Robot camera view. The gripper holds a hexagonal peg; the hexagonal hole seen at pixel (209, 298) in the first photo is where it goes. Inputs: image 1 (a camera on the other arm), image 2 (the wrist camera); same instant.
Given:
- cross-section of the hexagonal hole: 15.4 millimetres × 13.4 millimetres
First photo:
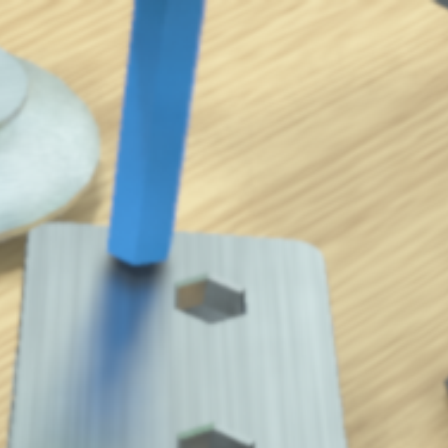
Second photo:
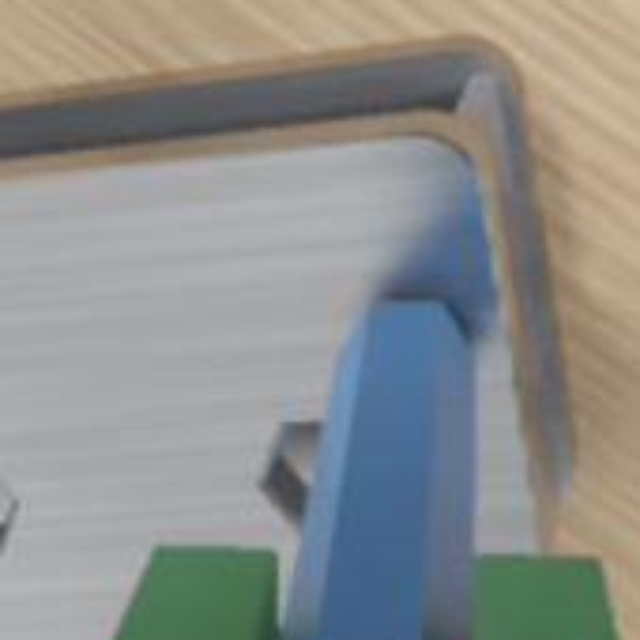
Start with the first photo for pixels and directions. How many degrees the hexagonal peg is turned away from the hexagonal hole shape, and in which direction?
9° clockwise
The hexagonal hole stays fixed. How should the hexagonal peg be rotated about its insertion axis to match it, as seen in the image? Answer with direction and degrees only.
counterclockwise 9 degrees
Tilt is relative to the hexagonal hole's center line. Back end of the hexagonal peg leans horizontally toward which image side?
Left
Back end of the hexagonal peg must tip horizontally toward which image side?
Right
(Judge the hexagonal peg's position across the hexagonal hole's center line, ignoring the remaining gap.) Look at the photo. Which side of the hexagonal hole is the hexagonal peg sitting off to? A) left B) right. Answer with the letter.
A
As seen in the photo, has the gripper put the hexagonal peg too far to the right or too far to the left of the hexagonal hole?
It has put it too far to the left.
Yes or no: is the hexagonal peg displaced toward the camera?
No
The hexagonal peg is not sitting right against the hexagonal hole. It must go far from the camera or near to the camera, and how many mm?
Near to the camera, by 10.0 mm.
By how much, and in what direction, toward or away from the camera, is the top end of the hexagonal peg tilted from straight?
7° away from the camera
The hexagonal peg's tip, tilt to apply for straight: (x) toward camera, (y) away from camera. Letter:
y
